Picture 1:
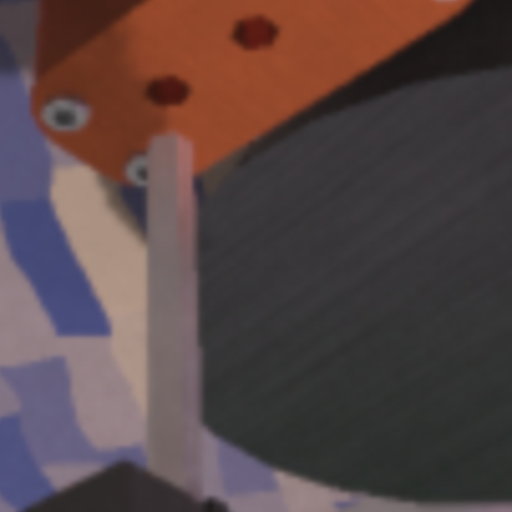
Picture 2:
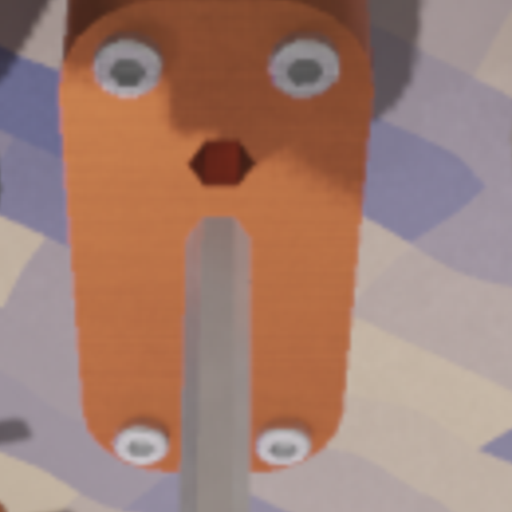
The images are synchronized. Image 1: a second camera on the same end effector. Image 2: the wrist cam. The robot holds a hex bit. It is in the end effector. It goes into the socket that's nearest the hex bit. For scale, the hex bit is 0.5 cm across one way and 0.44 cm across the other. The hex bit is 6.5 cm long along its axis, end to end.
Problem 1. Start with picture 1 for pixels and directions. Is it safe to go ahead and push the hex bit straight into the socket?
Yes. It's lined up and straight, so slide it straight in.

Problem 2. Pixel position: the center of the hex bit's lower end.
[169, 145]

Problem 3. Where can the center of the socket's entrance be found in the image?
[167, 91]

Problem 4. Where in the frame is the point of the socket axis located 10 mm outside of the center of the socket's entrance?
[168, 156]

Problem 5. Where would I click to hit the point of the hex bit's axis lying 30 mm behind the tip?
[173, 381]

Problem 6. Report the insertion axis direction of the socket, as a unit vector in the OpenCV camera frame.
[0.04, -0.66, 0.75]

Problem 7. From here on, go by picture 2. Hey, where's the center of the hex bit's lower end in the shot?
[218, 235]

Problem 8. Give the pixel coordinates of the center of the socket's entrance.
[221, 164]

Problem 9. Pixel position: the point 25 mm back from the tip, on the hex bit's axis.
[215, 481]

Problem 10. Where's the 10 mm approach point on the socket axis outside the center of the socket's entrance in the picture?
[220, 251]

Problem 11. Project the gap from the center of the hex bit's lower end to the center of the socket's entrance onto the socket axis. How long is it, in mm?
8.3 mm

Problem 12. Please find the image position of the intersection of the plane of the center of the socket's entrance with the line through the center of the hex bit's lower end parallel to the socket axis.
[219, 164]

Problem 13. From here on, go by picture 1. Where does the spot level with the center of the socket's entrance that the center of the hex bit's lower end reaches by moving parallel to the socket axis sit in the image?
[168, 92]

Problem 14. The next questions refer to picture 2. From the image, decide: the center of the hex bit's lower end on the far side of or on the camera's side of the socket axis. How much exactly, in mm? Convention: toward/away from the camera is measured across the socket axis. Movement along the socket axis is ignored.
0.0 mm
